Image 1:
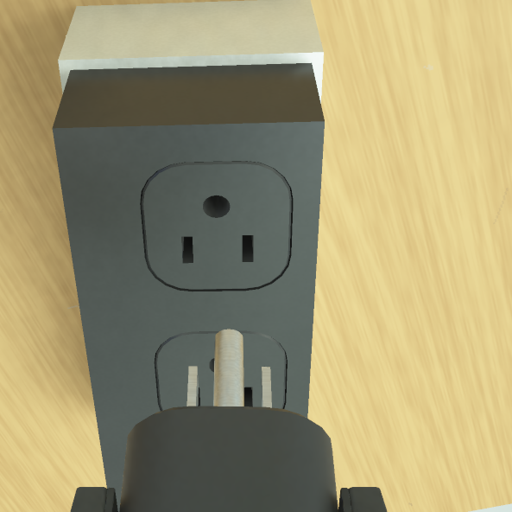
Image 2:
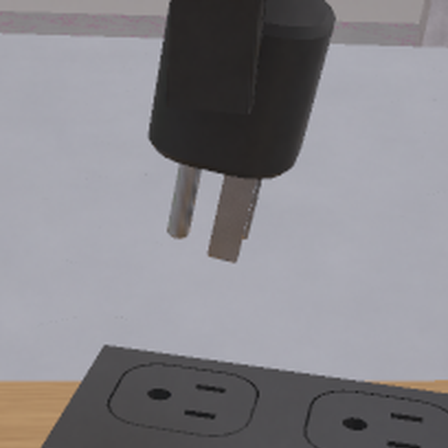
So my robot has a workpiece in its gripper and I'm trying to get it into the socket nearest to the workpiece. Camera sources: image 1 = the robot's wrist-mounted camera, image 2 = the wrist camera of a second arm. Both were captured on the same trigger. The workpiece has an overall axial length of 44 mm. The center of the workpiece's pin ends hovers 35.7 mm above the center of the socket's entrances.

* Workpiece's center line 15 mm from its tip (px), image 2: [220, 168]
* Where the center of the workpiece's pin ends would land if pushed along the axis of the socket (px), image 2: [189, 394]
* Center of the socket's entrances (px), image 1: [217, 229]
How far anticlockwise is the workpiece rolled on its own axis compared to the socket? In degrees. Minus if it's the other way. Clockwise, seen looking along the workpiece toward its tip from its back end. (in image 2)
-0.3
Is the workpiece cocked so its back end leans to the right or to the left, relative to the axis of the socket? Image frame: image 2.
Right
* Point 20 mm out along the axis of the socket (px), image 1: [217, 293]
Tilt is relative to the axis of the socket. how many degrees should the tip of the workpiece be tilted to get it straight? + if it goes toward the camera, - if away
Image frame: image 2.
+2.4°
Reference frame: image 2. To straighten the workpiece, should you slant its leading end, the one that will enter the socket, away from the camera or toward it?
toward
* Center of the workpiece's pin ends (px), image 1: [229, 357]
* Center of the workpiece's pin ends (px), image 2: [204, 241]
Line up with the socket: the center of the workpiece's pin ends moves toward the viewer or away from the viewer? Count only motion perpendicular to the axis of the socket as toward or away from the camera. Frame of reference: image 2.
Toward
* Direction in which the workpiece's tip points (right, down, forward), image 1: [0.05, -0.67, 0.75]
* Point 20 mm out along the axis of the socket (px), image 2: [191, 316]
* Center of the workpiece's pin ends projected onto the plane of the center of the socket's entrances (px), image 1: [226, 233]
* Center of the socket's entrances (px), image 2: [183, 398]
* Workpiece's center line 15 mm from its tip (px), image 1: [228, 433]
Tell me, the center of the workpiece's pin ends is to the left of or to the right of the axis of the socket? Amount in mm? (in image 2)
1 mm right
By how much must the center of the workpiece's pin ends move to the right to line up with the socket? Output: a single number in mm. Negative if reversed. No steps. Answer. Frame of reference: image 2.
-1
